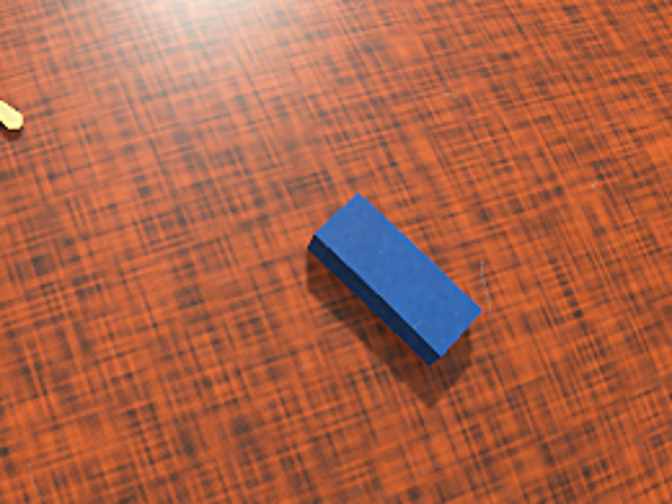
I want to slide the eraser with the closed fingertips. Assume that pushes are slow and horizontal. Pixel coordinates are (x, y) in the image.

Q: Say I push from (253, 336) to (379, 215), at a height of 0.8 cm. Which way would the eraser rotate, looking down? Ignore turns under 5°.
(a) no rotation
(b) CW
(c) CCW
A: b
